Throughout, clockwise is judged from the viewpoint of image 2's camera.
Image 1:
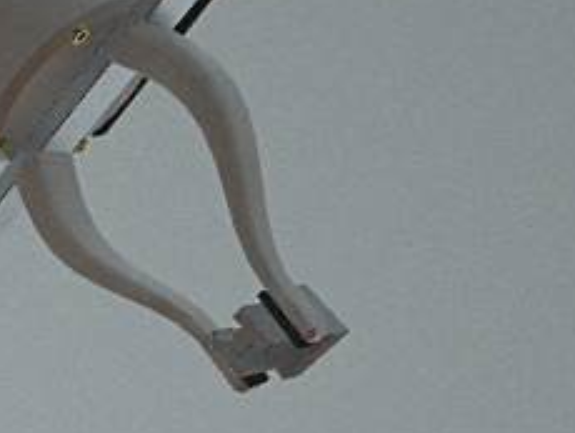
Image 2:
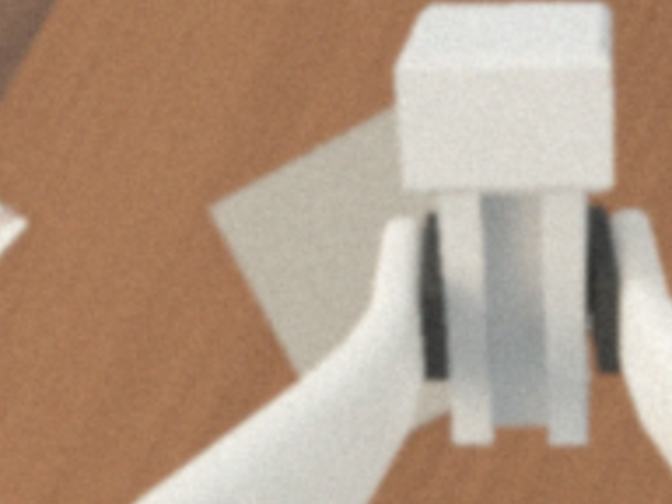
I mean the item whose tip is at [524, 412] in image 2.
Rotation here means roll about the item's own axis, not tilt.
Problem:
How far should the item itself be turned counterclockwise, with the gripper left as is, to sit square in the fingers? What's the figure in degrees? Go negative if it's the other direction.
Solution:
4

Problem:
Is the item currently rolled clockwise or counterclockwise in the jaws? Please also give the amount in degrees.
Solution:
4° clockwise
